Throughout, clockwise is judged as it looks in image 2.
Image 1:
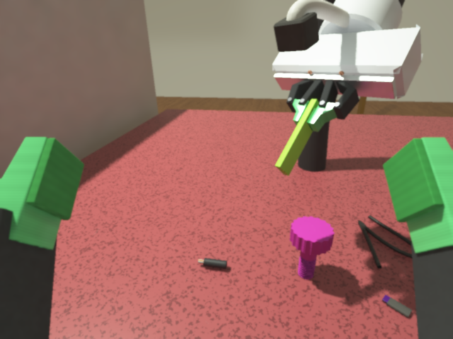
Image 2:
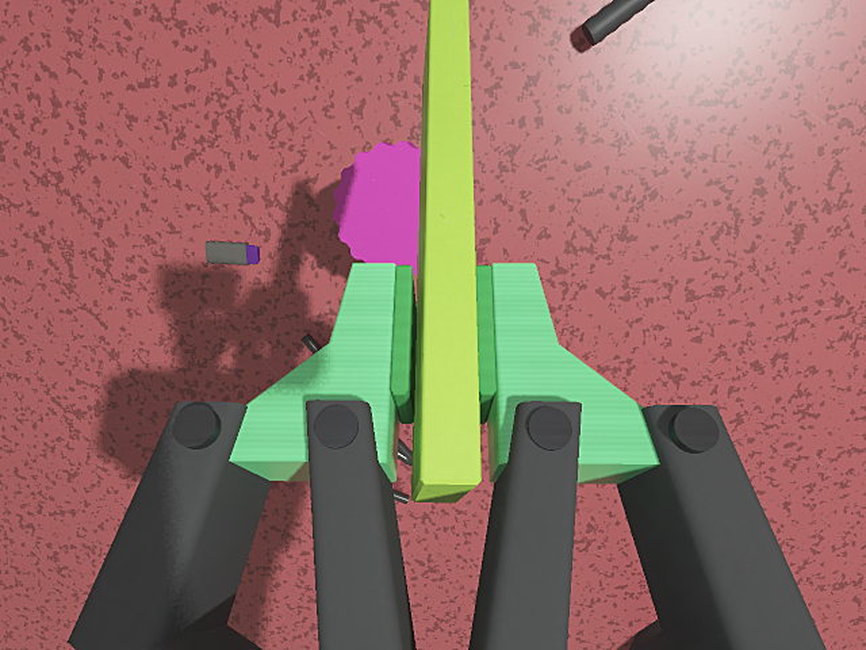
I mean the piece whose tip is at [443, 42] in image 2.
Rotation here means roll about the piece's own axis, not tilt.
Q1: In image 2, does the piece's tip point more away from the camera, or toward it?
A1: away

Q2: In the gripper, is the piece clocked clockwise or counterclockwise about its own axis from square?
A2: clockwise
